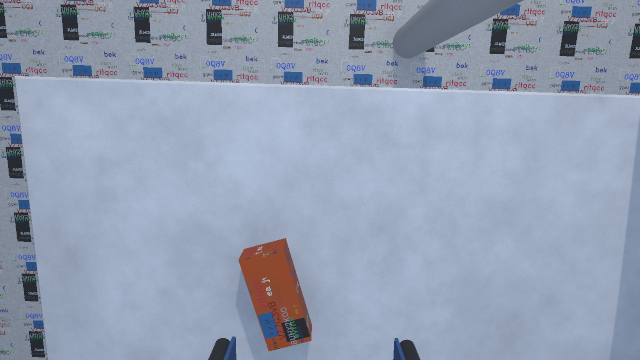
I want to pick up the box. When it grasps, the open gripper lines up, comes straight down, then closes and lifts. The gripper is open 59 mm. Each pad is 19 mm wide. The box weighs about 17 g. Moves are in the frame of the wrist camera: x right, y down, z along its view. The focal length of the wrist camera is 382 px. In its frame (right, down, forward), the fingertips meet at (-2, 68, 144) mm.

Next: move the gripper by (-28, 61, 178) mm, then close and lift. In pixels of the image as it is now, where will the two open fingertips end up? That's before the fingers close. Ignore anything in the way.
(249, 332) and (319, 332)

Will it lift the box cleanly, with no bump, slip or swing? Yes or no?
Yes

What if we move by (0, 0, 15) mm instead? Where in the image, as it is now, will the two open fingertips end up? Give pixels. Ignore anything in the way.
(244, 341) and (386, 343)
